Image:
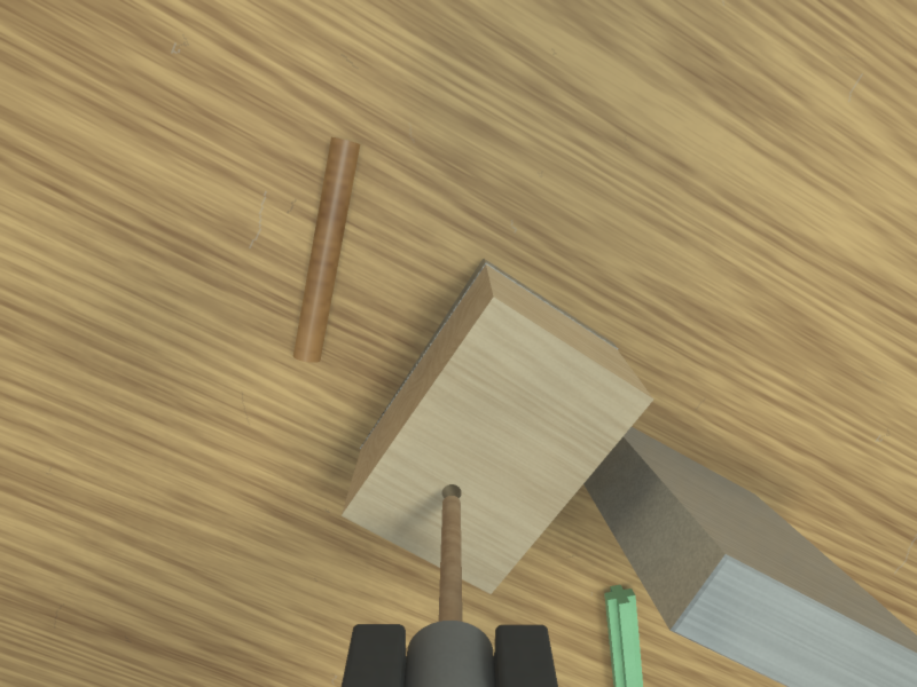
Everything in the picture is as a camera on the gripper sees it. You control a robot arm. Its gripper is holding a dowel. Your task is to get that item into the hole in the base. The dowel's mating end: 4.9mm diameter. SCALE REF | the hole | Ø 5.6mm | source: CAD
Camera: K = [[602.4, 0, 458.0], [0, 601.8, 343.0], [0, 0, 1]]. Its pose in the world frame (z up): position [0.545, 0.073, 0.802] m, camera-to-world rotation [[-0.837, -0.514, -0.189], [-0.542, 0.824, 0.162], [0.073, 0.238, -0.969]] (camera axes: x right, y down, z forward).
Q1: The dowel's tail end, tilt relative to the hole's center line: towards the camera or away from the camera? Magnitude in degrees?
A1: 0 deg

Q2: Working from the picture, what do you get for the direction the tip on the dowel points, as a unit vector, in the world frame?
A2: [0.00, -0.12, -0.99]

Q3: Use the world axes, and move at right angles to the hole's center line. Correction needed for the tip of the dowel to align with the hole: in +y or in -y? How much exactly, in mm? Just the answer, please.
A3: 0.5 mm +y

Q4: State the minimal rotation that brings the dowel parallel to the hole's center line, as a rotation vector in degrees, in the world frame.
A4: [0, 0, 0]

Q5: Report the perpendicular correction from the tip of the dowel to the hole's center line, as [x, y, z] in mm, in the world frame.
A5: [-0.3, 0.5, -0.1]

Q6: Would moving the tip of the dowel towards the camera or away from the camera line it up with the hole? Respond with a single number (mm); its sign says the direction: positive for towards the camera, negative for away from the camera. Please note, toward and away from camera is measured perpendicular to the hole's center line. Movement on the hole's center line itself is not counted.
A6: -0.6

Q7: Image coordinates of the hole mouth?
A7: (451, 492)

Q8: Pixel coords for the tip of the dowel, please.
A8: (451, 503)

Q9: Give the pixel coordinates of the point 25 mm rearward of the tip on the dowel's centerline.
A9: (450, 566)

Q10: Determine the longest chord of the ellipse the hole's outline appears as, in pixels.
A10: 20

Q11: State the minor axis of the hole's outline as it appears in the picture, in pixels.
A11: 17

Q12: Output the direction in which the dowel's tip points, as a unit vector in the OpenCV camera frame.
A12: [-0.01, -0.34, 0.94]

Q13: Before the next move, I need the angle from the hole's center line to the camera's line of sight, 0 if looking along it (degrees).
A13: 34

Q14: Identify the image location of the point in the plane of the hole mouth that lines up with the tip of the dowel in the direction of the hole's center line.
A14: (451, 491)

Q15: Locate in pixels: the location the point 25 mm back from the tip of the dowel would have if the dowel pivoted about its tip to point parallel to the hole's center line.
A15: (450, 566)
